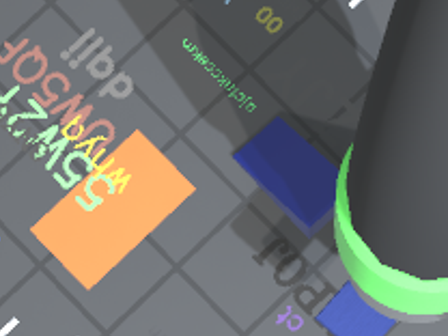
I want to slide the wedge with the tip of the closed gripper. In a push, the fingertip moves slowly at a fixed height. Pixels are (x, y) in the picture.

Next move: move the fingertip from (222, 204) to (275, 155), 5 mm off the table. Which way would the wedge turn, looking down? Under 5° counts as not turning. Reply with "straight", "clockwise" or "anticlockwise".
clockwise
